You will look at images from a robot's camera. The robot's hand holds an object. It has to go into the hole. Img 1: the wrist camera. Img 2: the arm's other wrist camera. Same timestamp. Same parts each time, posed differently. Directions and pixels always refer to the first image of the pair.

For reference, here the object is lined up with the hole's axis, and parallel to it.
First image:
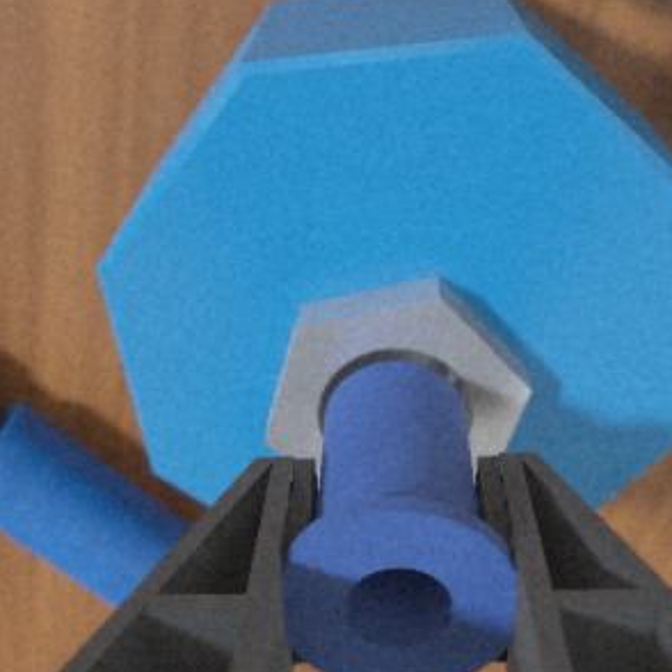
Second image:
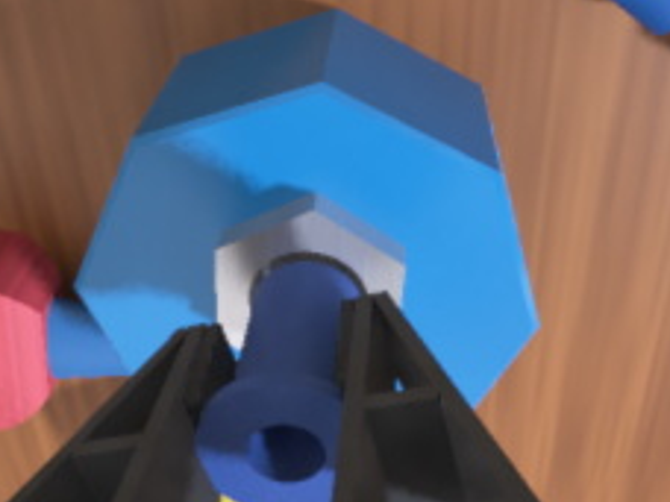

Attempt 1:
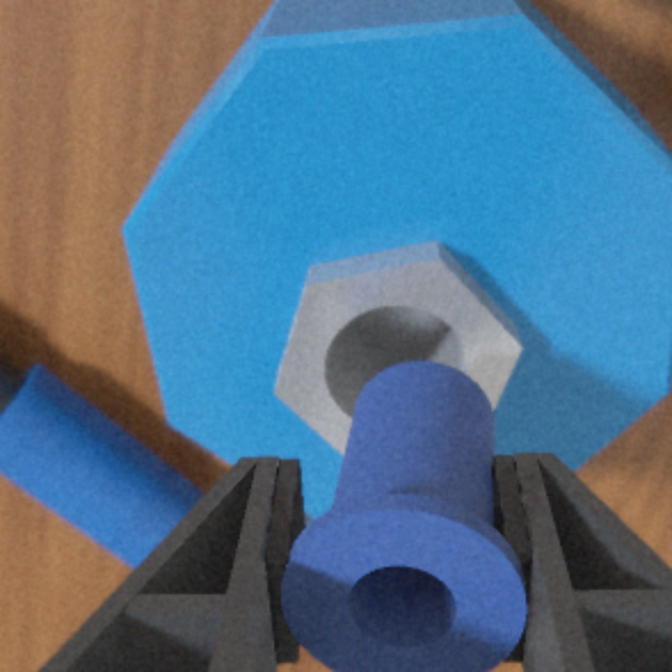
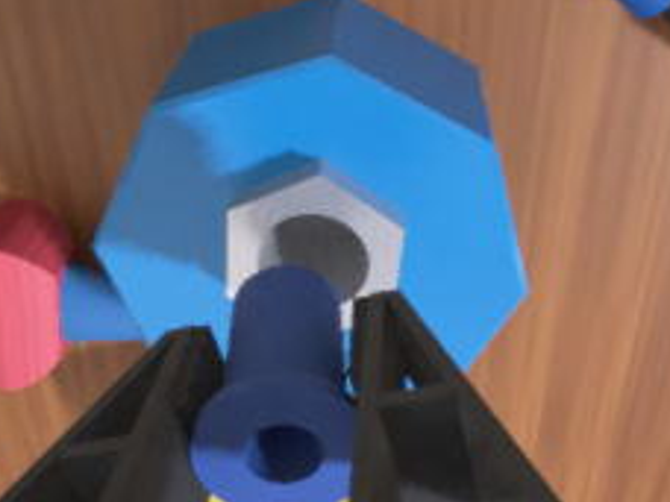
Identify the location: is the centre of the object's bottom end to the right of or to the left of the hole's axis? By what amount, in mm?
2.6 mm right
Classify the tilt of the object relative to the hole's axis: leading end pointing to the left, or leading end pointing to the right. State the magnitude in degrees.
5° right
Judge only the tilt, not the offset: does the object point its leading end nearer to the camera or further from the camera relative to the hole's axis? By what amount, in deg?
1° further
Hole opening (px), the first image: (396, 371)
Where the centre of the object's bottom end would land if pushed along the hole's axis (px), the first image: (420, 370)

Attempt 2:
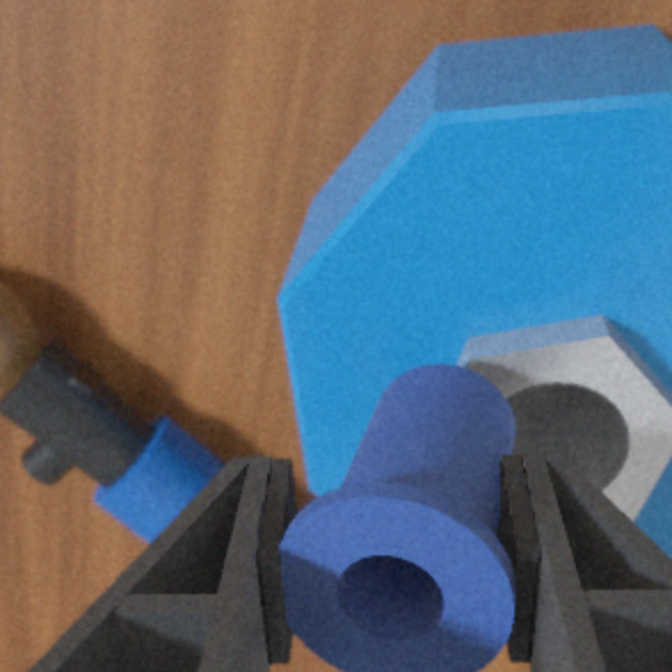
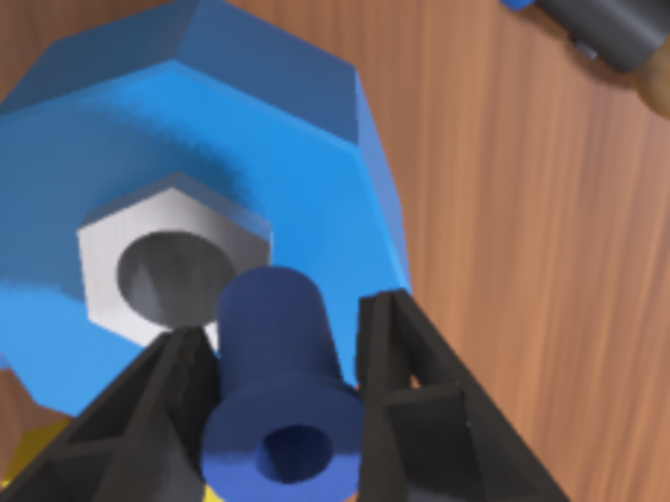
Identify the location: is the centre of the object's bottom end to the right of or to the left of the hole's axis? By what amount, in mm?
11.0 mm left
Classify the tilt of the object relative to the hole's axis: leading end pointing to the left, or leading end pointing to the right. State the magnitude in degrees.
8° right
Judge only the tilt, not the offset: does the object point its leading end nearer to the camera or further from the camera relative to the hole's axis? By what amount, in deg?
3° further
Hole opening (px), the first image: (553, 447)
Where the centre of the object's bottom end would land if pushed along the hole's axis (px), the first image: (444, 405)

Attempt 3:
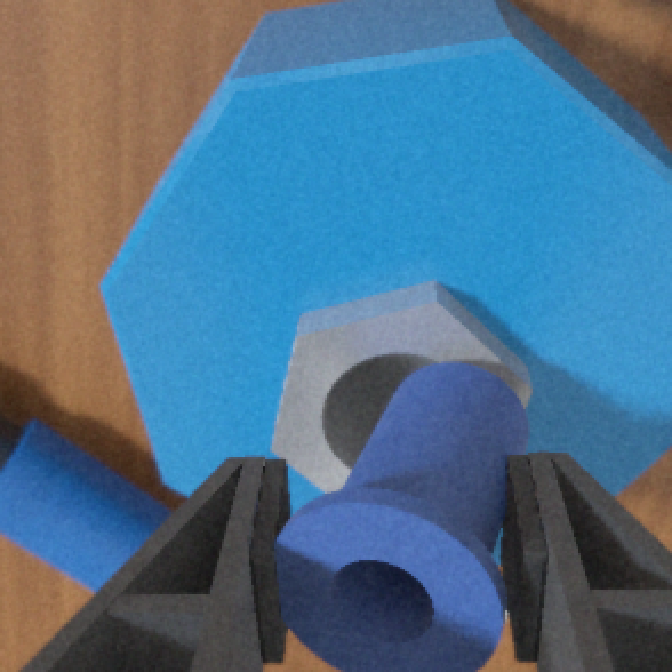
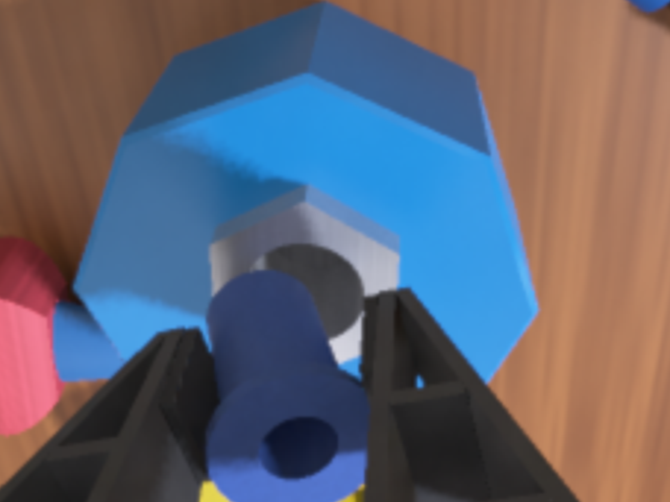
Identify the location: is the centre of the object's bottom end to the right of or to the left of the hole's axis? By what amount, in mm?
6.0 mm right
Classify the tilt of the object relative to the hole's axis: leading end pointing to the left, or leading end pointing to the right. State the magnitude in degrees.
16° right
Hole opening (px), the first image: (398, 421)
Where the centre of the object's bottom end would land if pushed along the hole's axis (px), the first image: (457, 413)

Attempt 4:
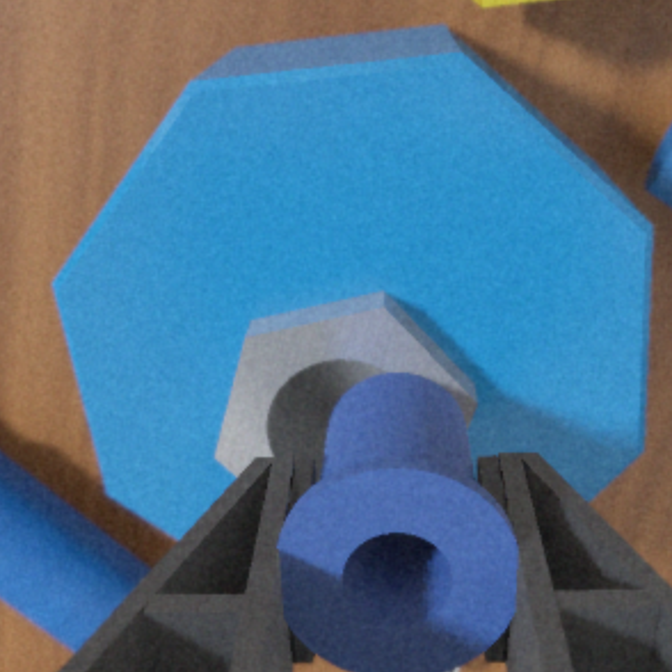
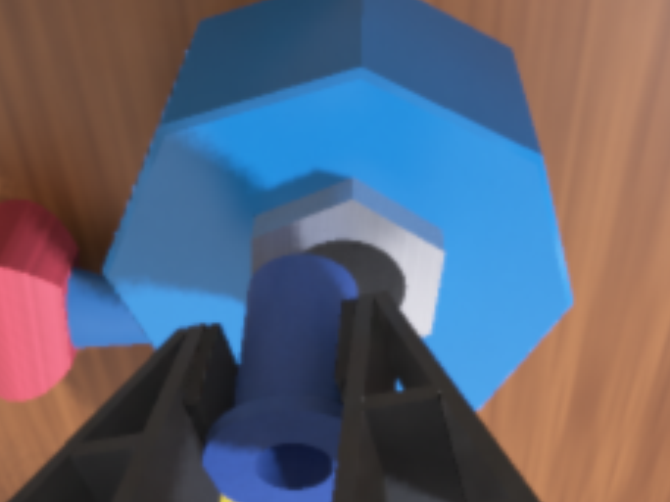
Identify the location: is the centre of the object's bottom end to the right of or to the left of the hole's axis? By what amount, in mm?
5.5 mm right
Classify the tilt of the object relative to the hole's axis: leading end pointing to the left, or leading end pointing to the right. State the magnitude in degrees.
1° right
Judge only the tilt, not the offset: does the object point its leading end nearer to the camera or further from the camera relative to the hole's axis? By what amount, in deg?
3° further
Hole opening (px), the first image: (343, 431)
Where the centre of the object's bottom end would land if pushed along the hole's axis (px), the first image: (397, 435)
